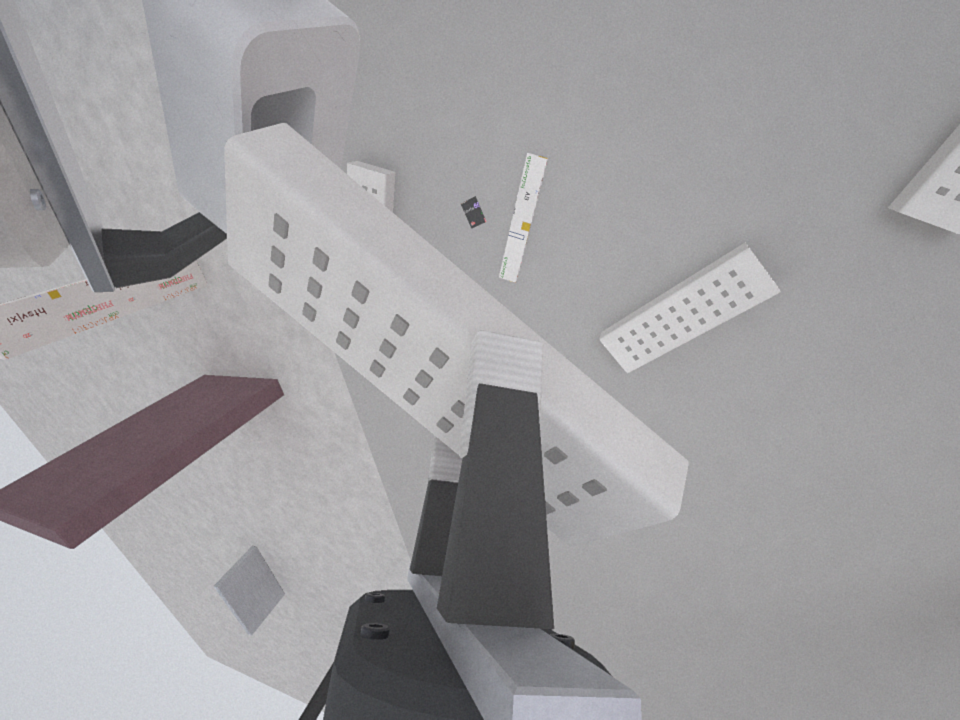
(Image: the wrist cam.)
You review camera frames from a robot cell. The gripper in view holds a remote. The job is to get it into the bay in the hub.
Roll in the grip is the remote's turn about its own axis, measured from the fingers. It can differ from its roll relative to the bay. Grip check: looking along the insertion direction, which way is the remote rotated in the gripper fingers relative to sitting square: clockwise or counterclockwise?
Clockwise

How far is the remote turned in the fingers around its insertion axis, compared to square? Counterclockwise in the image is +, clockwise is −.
-17°

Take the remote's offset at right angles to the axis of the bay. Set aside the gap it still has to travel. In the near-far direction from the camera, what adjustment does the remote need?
Move it farther from the camera.

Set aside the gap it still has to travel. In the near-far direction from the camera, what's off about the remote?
It's too near the camera.

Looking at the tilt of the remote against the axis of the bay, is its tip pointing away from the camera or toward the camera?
toward

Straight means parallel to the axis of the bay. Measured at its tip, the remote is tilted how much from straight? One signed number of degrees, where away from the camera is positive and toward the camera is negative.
-2°

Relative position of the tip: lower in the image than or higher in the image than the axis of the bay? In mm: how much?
lower, 11.7 mm

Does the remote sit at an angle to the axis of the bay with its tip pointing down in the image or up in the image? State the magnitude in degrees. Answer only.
up, 1 degree

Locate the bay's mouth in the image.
(283, 168)

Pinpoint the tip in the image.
(256, 200)

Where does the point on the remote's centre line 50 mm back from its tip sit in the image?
(400, 321)

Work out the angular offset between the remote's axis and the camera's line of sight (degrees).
58 degrees

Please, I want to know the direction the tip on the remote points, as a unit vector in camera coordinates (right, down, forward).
[-0.77, -0.64, -0.02]

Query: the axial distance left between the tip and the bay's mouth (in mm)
7.2 mm

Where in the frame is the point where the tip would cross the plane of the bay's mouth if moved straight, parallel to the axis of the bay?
(235, 184)

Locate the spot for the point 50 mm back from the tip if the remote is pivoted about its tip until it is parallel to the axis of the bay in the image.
(402, 317)
